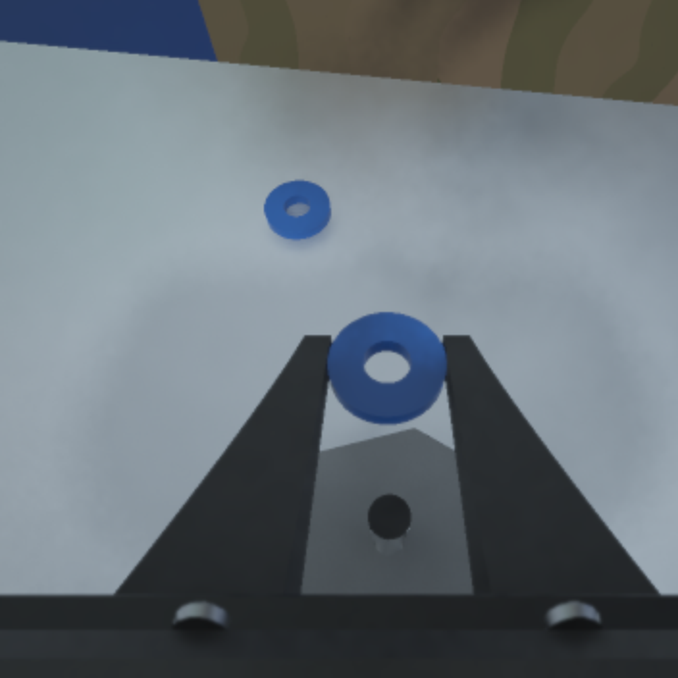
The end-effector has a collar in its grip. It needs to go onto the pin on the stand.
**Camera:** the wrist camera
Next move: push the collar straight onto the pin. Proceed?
Not yet. Tilt the collar's tail end 6 degrees toward the bottom of the picture, pivoting on its bottom. Move the collar 28.0 mm toward the bottom of the picture. Then push it straight on.
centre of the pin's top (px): (389, 516)
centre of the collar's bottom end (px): (387, 371)
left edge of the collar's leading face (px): (329, 371)
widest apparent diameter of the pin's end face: 45 px
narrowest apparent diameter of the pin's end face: 43 px
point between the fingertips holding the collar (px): (387, 343)

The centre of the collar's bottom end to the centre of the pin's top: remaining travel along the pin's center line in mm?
Can't tell exactly from nearly end-on: roughly 0 to 10 mm. A side view would settle it.
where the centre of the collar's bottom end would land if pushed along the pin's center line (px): (387, 380)
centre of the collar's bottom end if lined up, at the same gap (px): (389, 513)
